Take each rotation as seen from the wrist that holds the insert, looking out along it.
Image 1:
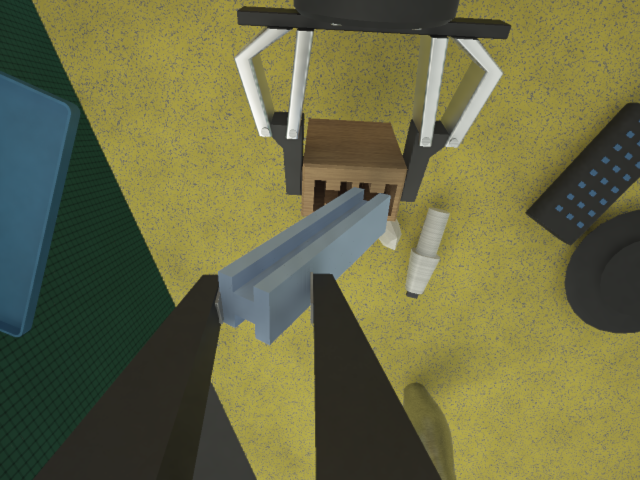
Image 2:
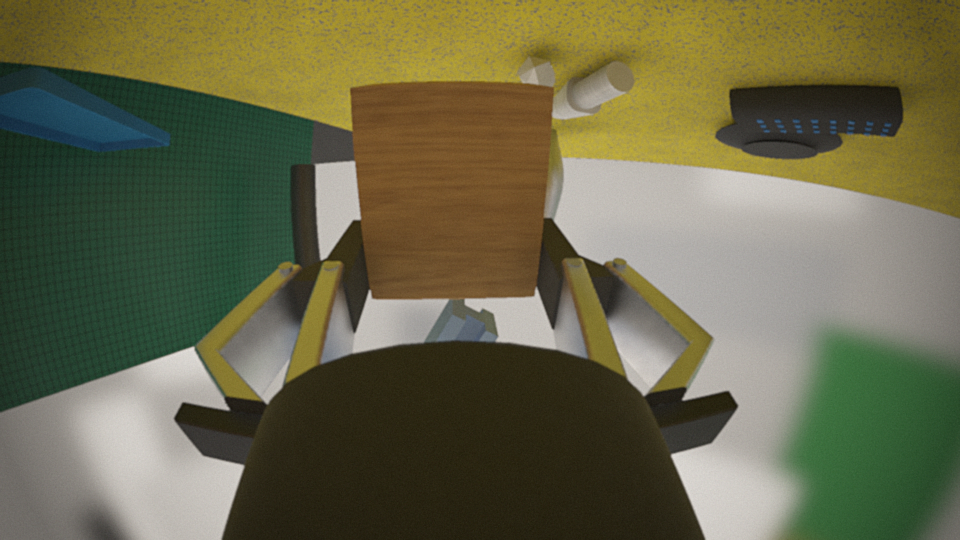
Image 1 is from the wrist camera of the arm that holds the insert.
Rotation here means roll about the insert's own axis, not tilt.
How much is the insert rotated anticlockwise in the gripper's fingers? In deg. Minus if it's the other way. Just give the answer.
-3.0
